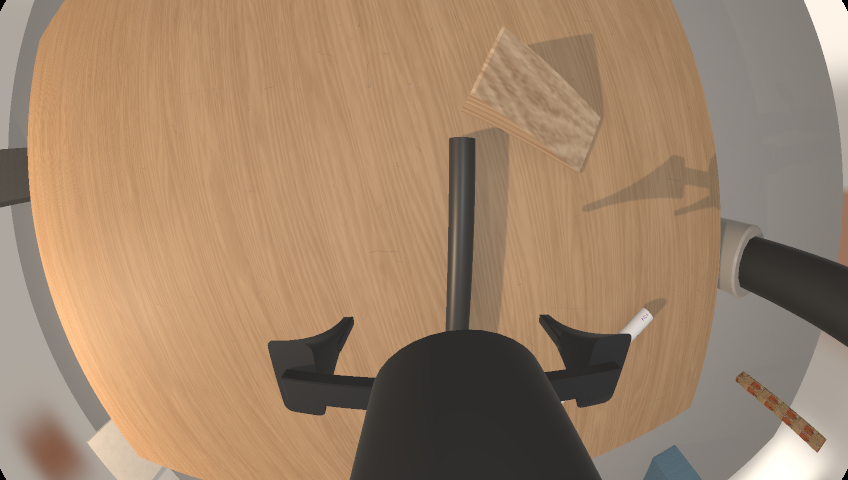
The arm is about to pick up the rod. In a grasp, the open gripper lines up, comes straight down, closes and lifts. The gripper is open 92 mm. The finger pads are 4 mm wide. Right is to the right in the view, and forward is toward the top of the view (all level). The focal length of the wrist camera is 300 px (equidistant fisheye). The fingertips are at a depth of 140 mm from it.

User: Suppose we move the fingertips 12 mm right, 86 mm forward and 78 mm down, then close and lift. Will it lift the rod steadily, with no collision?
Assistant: Yes
